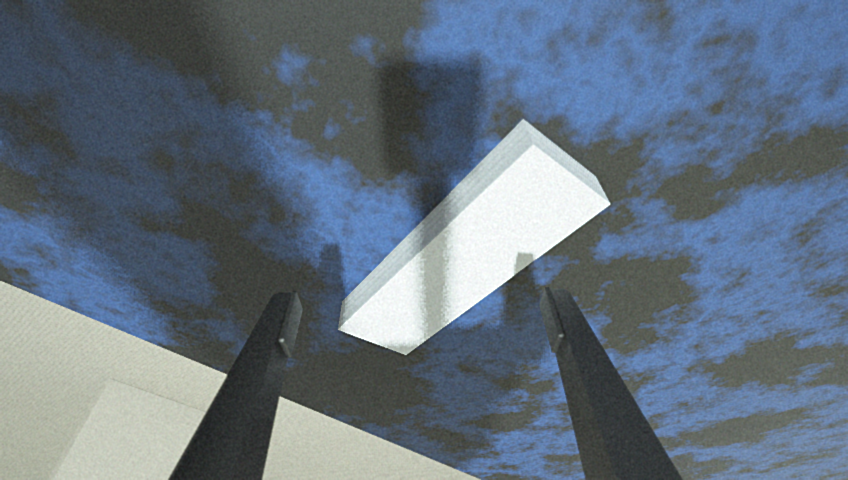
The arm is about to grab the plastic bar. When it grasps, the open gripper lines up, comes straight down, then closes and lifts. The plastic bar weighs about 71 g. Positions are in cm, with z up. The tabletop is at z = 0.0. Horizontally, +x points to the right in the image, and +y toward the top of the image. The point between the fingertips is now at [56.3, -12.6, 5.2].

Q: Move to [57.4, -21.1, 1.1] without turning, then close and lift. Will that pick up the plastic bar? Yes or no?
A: No
